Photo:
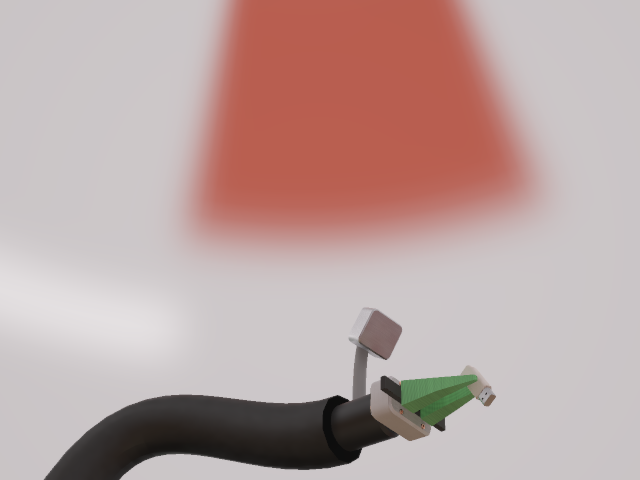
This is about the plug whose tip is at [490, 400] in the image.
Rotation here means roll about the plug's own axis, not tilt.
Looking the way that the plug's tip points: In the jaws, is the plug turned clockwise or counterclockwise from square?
clockwise
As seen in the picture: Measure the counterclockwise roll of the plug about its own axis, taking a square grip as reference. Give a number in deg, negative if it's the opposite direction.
16
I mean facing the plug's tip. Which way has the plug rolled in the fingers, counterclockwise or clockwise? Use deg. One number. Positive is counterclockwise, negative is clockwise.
16
